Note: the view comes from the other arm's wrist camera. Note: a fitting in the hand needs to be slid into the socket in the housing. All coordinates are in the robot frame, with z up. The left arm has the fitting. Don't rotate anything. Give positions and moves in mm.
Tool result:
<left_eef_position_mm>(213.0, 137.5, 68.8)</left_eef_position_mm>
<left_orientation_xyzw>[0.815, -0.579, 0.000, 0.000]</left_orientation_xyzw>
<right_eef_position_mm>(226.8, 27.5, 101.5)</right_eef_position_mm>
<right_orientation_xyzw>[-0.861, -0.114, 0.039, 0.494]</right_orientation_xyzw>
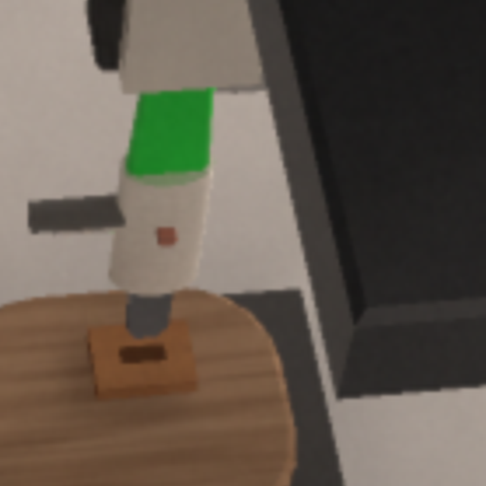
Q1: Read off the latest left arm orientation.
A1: [0.815, -0.579, 0.000, 0.000]
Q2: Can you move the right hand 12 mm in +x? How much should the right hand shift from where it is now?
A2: (12.0, 0.0, 0.0)
